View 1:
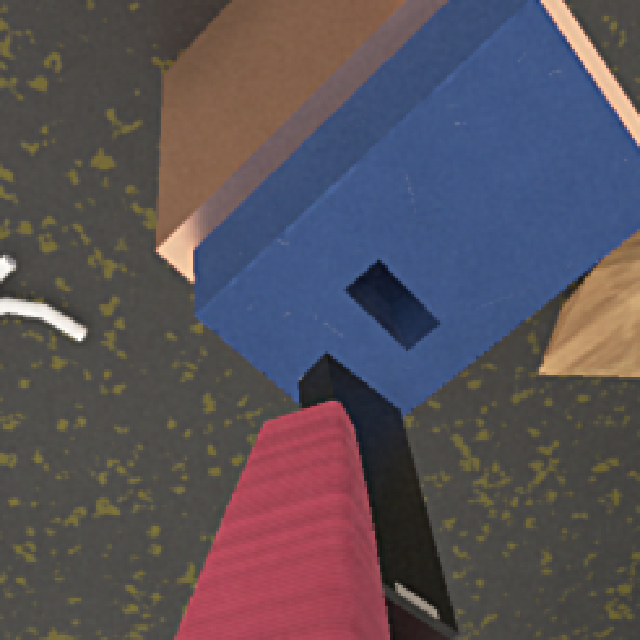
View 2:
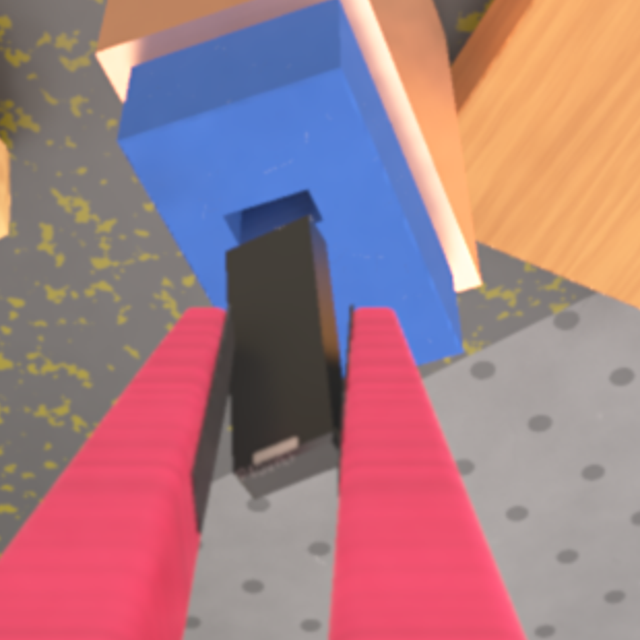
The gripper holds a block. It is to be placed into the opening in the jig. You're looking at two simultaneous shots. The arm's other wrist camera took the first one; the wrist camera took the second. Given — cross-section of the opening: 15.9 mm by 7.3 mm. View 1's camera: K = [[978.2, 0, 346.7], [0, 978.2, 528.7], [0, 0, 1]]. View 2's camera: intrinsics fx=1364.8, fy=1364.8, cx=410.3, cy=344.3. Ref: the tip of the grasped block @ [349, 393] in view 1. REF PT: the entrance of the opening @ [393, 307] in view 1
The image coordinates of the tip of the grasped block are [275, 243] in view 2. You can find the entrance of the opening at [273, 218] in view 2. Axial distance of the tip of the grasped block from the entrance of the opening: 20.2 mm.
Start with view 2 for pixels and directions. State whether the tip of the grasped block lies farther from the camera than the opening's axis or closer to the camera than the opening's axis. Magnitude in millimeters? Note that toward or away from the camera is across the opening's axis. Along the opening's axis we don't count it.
closer, 10.2 mm
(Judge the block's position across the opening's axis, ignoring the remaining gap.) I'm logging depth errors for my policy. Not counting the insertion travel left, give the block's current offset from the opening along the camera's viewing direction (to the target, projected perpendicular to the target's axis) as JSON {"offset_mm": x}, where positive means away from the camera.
{"offset_mm": -10.2}
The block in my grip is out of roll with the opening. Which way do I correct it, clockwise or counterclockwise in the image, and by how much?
Clockwise, by 5°.
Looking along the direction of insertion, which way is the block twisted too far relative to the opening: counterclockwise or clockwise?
counterclockwise
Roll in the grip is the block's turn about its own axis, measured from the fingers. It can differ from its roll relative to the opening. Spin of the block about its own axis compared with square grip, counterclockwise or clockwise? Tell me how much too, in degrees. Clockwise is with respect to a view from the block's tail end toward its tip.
counterclockwise, 24 degrees
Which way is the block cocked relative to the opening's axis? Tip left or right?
left
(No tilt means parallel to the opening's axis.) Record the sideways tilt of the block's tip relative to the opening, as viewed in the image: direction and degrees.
Left, 4°
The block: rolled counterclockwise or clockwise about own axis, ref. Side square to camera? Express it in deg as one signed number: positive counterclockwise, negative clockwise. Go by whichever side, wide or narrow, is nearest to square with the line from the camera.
+24
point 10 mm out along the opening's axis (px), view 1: [404, 338]
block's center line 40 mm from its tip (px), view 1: [382, 567]
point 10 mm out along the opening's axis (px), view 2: [272, 254]
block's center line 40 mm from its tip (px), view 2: [289, 420]
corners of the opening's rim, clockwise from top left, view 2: [222, 215], [308, 188], [323, 220], [239, 246]
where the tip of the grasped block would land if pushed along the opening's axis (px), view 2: [277, 170]
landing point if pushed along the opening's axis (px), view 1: [333, 325]
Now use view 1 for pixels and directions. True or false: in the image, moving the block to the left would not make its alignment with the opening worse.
False
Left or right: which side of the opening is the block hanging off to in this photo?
left
